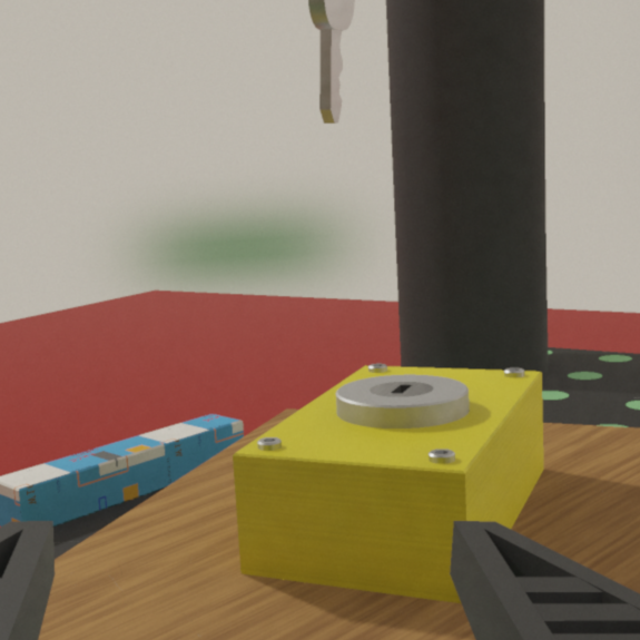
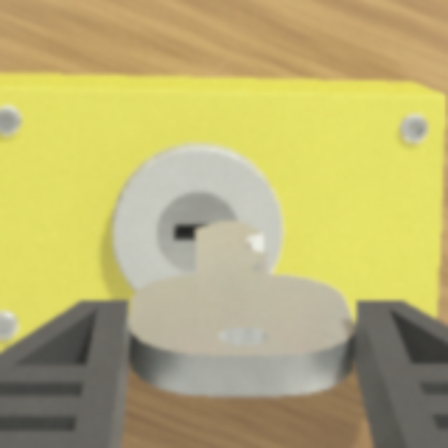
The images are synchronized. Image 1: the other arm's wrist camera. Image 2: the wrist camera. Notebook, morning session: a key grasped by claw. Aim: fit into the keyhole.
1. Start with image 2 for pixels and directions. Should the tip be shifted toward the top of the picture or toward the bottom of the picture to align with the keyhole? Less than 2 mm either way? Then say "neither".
Down
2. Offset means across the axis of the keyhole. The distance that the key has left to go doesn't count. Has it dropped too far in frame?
No
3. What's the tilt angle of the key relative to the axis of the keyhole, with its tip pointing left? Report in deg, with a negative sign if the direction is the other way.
-3
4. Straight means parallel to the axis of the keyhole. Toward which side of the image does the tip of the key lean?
Right
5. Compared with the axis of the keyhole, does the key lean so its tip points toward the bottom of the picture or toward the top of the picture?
Up
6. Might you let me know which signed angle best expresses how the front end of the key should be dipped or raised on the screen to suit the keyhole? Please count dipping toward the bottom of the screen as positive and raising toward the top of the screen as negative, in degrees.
+5°
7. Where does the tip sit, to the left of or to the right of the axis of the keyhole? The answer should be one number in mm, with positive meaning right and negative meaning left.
1
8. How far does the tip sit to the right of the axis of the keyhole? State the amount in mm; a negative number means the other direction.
1
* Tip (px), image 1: [331, 123]
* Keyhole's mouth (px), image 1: [401, 389]
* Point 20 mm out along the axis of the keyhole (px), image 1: [397, 297]
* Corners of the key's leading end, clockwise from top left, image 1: [323, 123], [327, 122], [338, 123], [334, 123]
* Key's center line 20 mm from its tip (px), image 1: [332, 25]
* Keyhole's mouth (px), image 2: [198, 232]
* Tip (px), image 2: [229, 231]
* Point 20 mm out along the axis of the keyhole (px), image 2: [205, 262]
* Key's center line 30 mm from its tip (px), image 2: [240, 333]
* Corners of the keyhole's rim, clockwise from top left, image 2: [174, 224], [222, 224], [221, 241], [173, 240]
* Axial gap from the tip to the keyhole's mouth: 57 mm
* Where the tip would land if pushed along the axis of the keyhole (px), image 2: [201, 154]
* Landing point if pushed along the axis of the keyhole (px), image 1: [345, 386]
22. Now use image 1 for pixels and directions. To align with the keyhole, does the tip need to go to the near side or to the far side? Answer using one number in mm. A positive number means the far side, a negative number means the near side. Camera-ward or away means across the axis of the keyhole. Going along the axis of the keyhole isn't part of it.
-4
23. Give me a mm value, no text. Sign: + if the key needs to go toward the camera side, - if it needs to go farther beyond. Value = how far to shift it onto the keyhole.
4
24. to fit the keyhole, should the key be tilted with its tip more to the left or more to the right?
right
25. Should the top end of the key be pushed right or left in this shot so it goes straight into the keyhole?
Left.
